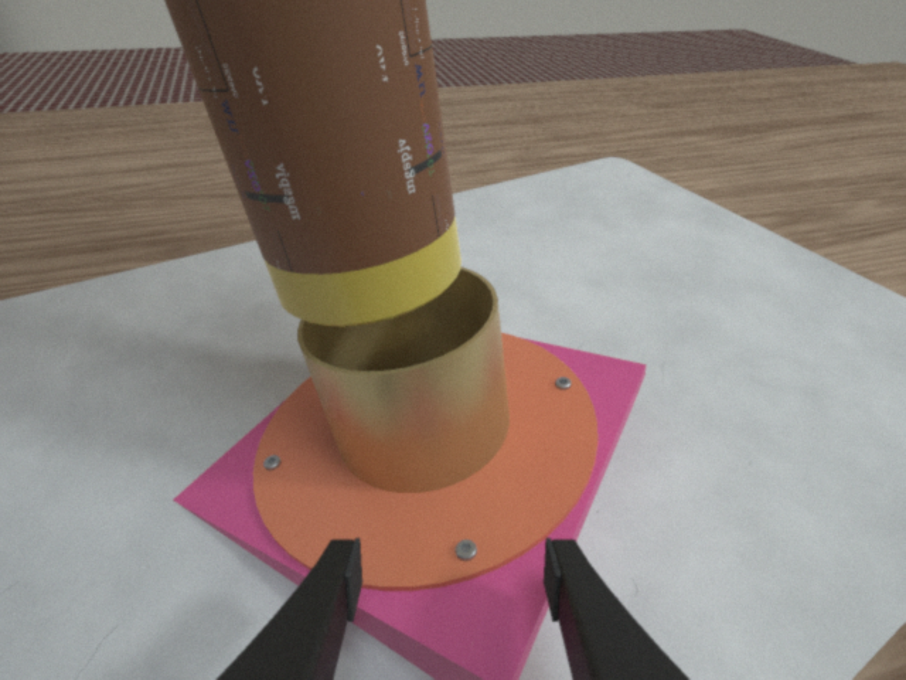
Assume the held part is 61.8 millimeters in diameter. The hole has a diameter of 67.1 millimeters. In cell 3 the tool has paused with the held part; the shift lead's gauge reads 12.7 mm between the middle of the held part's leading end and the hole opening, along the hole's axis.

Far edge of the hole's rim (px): (386, 268)
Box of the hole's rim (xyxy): [302, 264, 492, 371]
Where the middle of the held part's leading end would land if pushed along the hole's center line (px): (379, 309)
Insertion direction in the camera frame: [0.13, 0.81, 0.58]
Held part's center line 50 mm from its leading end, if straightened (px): (332, 122)
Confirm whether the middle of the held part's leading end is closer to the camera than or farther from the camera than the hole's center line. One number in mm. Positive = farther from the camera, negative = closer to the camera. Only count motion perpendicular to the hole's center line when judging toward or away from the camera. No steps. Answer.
3
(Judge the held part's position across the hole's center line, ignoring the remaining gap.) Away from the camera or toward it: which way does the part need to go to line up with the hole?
toward
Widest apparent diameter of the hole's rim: 195 px
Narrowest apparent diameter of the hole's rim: 100 px
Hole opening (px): (397, 310)
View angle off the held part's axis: 63 degrees
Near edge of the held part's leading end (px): (381, 321)
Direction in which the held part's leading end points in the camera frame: [0.13, 0.81, 0.58]
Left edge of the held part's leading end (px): (286, 296)
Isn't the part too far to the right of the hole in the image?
No
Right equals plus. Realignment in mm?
6 mm
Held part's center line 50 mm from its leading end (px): (332, 122)
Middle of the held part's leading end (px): (371, 277)
